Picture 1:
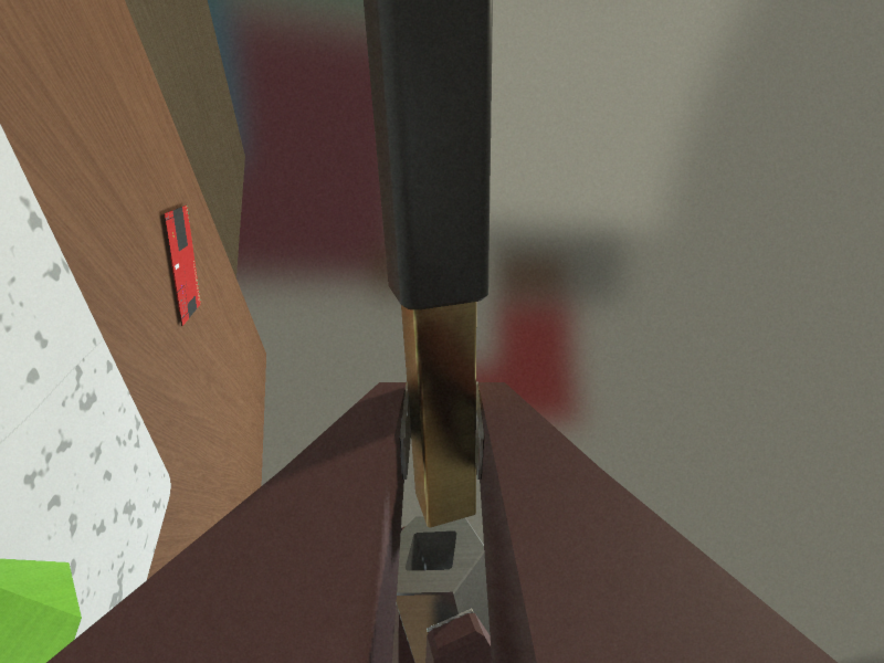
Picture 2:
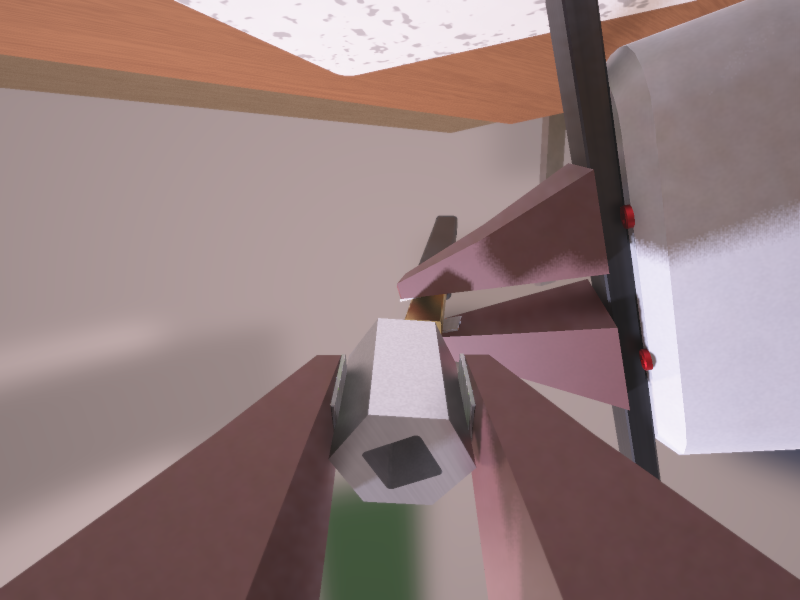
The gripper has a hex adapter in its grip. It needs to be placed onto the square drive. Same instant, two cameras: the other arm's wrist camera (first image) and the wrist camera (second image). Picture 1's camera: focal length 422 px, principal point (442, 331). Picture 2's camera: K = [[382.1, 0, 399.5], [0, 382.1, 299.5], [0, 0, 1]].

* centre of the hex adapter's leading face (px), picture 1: (431, 550)
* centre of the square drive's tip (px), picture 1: (444, 502)
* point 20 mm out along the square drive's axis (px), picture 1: (447, 572)
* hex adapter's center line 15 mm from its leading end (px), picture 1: (445, 602)
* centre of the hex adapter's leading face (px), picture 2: (402, 358)
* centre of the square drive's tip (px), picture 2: (422, 337)
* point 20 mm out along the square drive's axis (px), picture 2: (412, 380)
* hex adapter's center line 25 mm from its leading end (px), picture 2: (402, 454)
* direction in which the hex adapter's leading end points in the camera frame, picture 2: [0.00, -0.48, 0.88]
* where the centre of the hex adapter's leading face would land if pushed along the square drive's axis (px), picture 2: (411, 327)
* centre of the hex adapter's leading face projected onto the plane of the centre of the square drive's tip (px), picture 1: (428, 494)

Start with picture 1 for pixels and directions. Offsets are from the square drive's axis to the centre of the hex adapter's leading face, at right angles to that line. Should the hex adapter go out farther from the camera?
No

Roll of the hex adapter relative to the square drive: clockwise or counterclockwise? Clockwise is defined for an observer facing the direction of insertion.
counterclockwise

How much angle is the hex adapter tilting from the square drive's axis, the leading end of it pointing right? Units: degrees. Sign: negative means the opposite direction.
-9

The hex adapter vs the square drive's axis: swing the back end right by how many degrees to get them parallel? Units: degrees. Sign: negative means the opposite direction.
-9

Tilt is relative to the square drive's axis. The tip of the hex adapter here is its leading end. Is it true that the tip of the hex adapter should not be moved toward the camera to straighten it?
No

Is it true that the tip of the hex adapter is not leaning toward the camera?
Yes

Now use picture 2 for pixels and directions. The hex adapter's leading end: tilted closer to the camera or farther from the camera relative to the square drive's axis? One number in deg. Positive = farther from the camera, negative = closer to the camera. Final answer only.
-5

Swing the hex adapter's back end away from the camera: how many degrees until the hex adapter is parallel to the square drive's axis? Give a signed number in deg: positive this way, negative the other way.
-5

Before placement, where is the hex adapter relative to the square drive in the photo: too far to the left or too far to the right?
It's too far to the left.

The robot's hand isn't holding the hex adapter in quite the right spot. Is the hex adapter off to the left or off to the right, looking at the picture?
It's off to the left.
